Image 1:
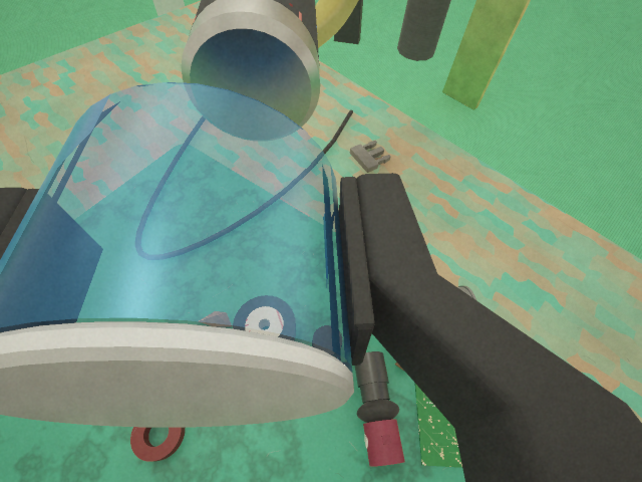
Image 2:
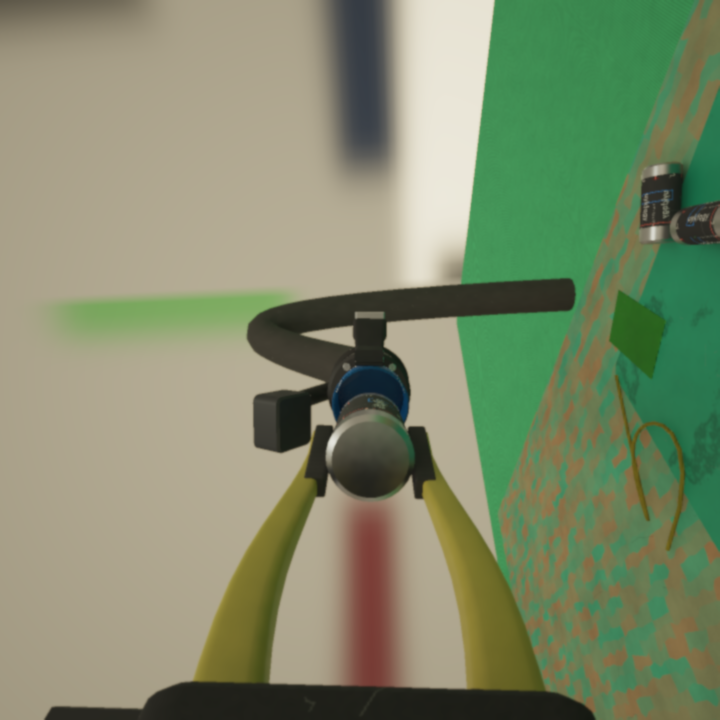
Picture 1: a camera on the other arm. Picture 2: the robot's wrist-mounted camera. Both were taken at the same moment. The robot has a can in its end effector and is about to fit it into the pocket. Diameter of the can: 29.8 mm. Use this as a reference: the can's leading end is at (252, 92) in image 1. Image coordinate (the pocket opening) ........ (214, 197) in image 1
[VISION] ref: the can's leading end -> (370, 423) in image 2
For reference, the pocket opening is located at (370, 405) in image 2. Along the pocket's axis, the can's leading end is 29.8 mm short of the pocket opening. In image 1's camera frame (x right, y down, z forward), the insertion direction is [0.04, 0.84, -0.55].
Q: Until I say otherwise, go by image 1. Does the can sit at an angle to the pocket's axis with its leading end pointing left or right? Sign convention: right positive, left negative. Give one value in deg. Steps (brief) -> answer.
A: Leading end at (252, 92)
30 mm back along its center line: (260, 25)
If it were straight, that would be at (260, 25)
The difference has a component of 0.0 px right
At about 3.97 px/mm, that's 0.0 / 3.97 = 0.0 mm
Its rear end leans asin(0.0 / 30) = 0° that way
Answer: 0

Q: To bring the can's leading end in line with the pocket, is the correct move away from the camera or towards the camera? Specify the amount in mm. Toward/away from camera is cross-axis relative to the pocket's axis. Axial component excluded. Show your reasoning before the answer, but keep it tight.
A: Leading end at (252, 92), pocket at (214, 197)
Gap along the axis ≈ 29.8 mm
Pushed straight in, it lands at (239, 195)
Its miss has a component of 5.5 px towards the camera
Scale that way ≈ 3.84 px/mm
Offset = 5.5 / 3.84 = 1.4 mm
Answer: 1.4 mm away

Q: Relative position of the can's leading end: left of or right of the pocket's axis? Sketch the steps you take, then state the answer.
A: Leading end at (252, 92), pocket at (214, 197)
Gap along the axis ≈ 29.8 mm
Pushed straight in, it lands at (239, 195)
Its miss has a component of 24.6 px right
Scale that way ≈ 6.15 px/mm
Offset = 24.6 / 6.15 = 4.0 mm
Answer: right
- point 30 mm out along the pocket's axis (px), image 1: (232, 92)
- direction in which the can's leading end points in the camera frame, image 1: [0.04, 0.83, -0.55]
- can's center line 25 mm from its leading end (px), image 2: (370, 434)
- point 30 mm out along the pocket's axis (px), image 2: (370, 414)
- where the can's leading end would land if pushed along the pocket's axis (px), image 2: (370, 413)
